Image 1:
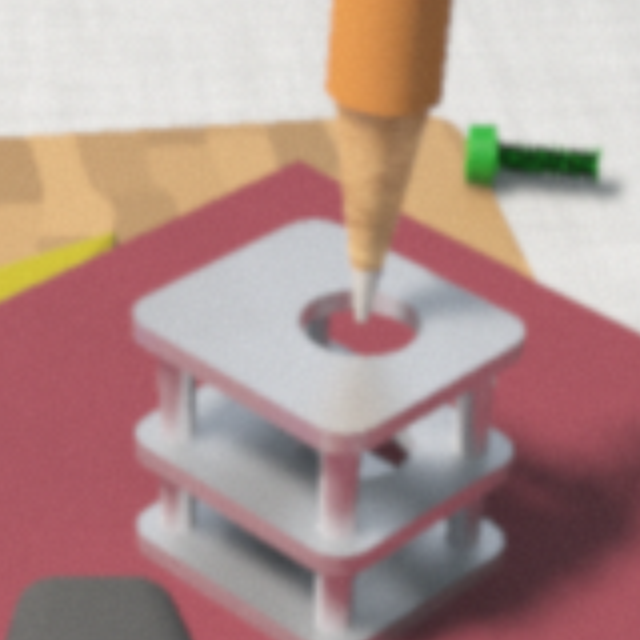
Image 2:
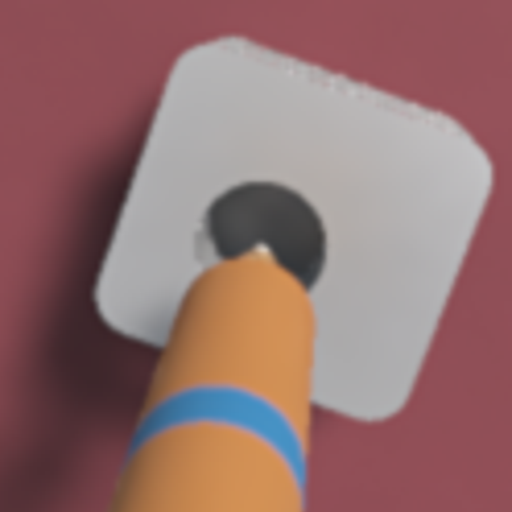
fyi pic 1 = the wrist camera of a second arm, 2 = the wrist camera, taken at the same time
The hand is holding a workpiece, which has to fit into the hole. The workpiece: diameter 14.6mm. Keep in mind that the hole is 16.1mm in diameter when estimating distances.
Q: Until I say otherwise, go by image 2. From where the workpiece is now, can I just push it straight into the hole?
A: Not yet. Tilt the workpiece's tail end 6.1 degrees up in the image, pivoting on its leading end. Then push it straight in.
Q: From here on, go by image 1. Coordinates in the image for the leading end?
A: [361, 319]
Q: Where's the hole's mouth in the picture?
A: [360, 322]
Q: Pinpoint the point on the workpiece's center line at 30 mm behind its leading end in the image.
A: [382, 101]
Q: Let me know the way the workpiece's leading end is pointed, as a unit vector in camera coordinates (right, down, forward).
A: [-0.10, 0.83, 0.55]
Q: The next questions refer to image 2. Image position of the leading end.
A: [261, 251]
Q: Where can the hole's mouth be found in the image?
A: [261, 246]
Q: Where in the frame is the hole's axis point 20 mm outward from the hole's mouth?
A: [252, 272]
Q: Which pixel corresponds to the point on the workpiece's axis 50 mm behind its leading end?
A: [233, 384]
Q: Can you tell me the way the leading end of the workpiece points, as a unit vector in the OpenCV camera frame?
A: [0.02, -0.32, 0.95]
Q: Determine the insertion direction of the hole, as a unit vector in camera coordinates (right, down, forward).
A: [0.01, -0.22, 0.98]
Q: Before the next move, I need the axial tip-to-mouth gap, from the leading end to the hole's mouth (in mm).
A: 0.2 mm
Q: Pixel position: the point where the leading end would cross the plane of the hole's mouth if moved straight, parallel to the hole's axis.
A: [261, 251]
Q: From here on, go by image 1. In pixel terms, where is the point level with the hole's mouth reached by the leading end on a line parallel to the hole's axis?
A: [361, 320]
